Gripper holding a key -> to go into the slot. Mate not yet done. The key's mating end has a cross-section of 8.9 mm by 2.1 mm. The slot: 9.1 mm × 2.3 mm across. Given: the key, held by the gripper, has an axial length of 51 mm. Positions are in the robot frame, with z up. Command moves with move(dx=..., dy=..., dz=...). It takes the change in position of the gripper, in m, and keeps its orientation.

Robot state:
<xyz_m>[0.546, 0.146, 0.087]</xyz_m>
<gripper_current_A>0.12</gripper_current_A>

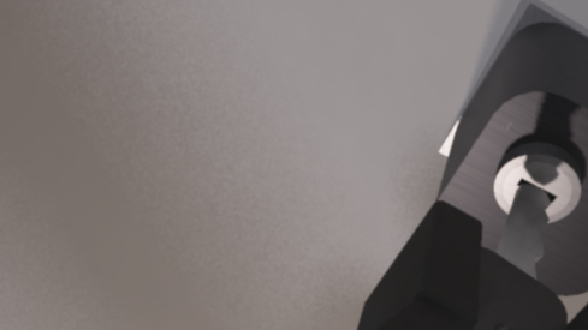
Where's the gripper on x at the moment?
0.546
